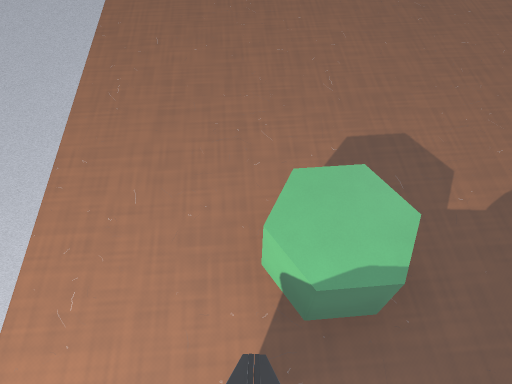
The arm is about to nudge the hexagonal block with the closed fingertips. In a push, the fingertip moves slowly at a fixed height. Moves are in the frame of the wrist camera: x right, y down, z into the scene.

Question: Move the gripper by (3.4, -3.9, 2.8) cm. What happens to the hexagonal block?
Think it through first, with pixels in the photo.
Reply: The push goes from (253, 370) to (315, 274).
In the photo, it goes mostly up.
The center of mass is at (334, 241). Projected to the push's height, it's at (331, 251).
The push's line passes through the center of mass.
Pushing up, through the center of mass, slides it with almost no turn.
Answer: It slides along with almost no turn.
